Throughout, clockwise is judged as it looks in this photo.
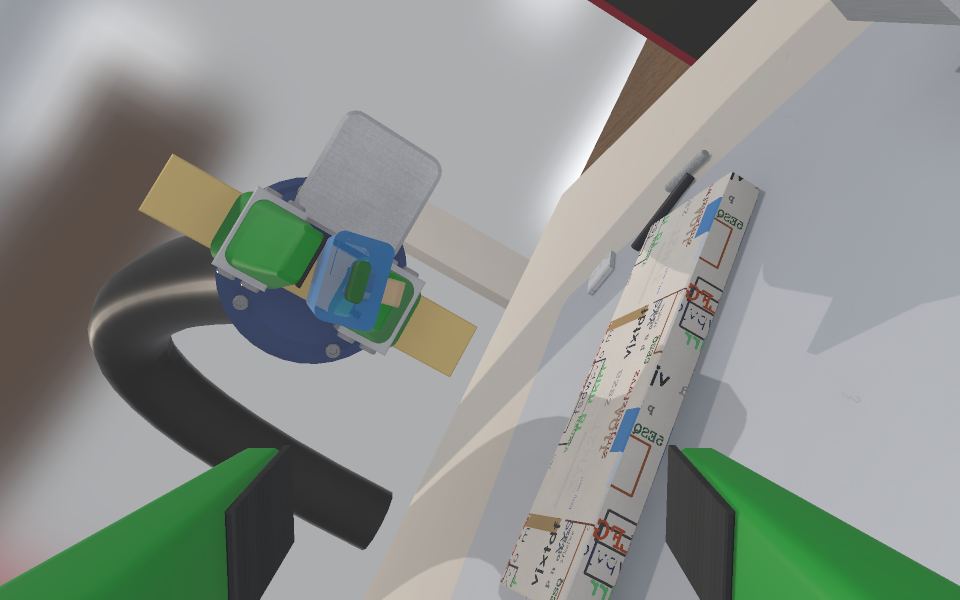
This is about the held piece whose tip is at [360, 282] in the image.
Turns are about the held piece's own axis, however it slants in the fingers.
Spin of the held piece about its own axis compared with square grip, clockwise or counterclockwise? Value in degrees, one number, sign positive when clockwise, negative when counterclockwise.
-14
